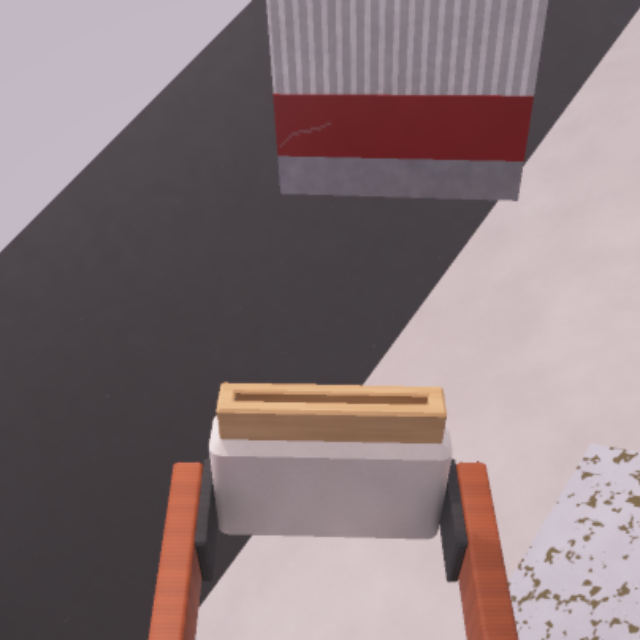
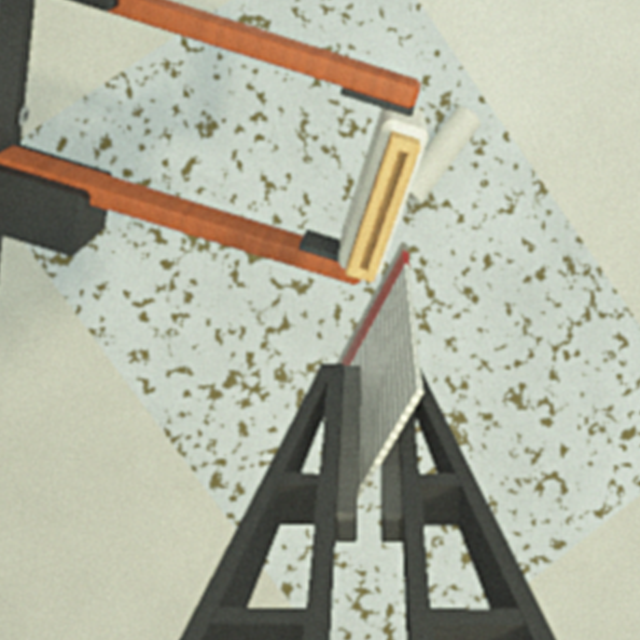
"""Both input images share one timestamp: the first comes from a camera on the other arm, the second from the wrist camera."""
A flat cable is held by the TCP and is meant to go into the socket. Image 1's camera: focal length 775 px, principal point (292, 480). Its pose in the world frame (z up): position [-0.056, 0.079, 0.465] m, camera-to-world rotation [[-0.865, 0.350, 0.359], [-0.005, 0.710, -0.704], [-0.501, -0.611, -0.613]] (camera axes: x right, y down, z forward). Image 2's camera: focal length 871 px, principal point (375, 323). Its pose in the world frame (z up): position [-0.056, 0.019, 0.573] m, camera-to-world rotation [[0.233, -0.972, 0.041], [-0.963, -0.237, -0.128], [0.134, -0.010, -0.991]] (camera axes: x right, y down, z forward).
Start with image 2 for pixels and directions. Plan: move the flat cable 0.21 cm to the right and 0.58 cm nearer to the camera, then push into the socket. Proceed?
Not yet. Tilt the flat cable's tail end 3° further from the camera, pivoting on its tip. Twist it 9° anticlockwise, as seen from its tail end. Then make that move, and slide it straight in.
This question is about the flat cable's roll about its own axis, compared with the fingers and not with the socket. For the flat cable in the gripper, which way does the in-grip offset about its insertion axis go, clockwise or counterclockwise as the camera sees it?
clockwise
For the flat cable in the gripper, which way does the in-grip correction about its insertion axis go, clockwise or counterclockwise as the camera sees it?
counterclockwise
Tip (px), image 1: (396, 194)
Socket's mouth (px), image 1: (331, 397)
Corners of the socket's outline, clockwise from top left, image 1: (235, 391), (428, 394), (429, 403), (234, 399)
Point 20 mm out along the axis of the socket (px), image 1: (335, 257)
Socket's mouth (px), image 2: (382, 213)
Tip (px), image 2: (371, 304)
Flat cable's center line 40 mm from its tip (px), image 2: (371, 432)
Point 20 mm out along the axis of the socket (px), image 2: (383, 255)
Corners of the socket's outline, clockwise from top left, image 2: (398, 151), (407, 154), (366, 271), (358, 269)
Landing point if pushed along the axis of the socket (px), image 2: (371, 241)
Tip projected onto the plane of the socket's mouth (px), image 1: (379, 399)
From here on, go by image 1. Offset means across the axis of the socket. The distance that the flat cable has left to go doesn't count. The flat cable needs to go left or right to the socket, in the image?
Left
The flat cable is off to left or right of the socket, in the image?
Right
